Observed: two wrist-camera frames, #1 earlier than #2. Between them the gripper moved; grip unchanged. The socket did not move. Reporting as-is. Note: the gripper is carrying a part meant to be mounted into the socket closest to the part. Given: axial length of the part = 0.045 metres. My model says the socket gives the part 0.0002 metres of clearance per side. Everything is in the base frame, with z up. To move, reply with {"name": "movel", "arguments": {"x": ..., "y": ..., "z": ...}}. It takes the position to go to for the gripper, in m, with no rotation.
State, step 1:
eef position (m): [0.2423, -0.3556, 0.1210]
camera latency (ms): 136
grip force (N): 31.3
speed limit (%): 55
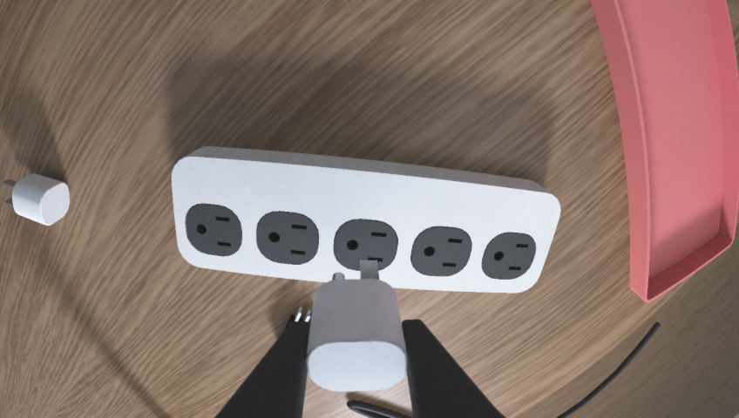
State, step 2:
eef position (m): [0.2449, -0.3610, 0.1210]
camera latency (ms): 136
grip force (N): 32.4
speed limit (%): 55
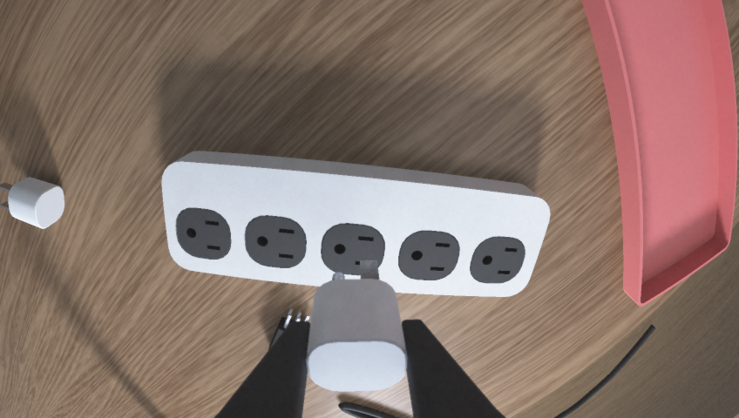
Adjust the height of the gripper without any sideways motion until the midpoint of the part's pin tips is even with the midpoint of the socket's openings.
{"name": "movel", "arguments": {"x": 0.2449, "y": -0.3610, "z": 0.0925}}
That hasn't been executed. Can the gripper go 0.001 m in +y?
{"name": "movel", "arguments": {"x": 0.2449, "y": -0.3600, "z": 0.1210}}
